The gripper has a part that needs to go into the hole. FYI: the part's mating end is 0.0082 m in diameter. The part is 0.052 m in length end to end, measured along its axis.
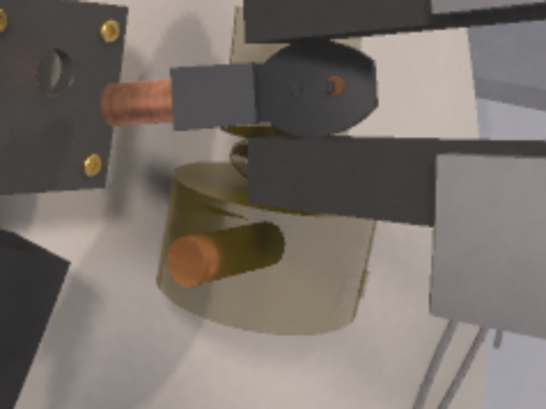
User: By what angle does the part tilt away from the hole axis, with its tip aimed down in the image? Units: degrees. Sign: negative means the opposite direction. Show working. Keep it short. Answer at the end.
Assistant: Tip at [110, 105]
50 mm back along its center line: [364, 84]
If it were straight, that would be at [330, 164]
The difference has a component of 88.5 px up in the image
At about 6.4 px/mm, that's 88.5 / 6.4 = 13.8 mm
Its tail end leans asin(13.8 / 50) = 16° that way, so its tip points down in the image
Final answer: 16

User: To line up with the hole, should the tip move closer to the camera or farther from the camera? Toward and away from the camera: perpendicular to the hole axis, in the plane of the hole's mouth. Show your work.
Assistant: Tip at [110, 105], hole at [55, 73]
Gap along the axis ≈ 9.8 mm
Pushed straight in, it lands at [78, 96]
Its miss has a component of 28.2 px farther from the camera
Scale that way ≈ 3.76 px/mm
Offset = 28.2 / 3.76 = 7.5 mm
Final answer: Closer

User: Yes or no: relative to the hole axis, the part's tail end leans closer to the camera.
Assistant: No
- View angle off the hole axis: 40 degrees
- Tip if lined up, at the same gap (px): [87, 80]
